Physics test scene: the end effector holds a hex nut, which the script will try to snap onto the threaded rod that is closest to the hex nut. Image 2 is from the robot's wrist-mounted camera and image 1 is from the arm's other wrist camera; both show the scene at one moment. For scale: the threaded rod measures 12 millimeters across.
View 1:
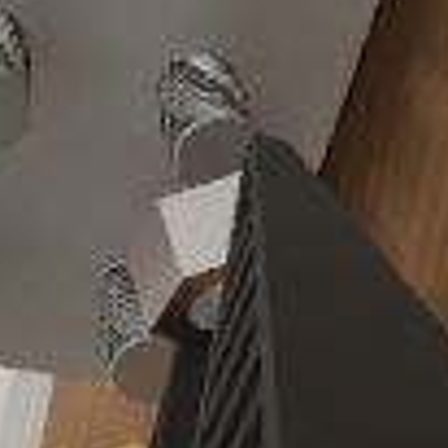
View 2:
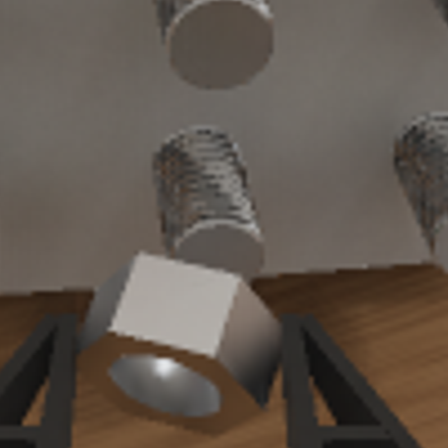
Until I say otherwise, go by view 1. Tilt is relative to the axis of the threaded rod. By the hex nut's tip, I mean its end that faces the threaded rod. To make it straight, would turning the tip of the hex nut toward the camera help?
No

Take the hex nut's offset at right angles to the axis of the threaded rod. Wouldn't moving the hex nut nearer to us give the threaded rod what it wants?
Yes

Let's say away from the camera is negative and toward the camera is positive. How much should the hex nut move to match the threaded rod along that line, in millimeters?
+2.9 mm
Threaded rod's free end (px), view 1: (220, 159)
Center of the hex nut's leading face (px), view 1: (215, 225)
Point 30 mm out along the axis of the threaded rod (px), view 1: (268, 299)
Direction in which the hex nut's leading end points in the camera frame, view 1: [-0.31, -0.78, 0.55]
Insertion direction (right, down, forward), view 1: [-0.17, -0.44, 0.88]
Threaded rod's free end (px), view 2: (217, 260)
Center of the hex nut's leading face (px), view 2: (192, 308)
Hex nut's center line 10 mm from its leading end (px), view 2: (166, 385)
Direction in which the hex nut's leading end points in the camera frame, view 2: [0.29, -0.79, 0.54]
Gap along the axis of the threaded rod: 9.0 mm
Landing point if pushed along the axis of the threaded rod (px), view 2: (183, 257)
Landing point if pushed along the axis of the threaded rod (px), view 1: (204, 187)
